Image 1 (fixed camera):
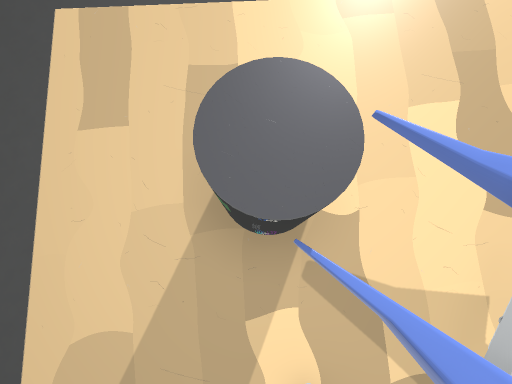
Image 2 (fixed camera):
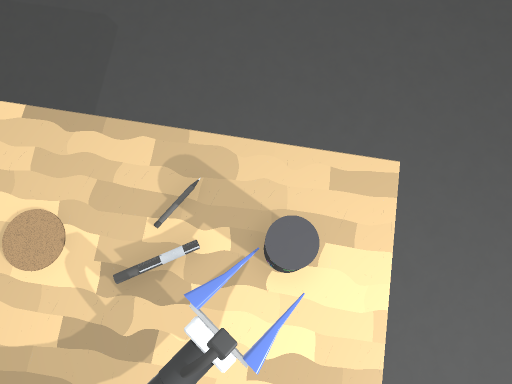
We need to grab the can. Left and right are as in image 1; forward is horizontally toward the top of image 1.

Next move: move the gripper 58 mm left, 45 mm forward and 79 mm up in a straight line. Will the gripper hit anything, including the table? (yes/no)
yes
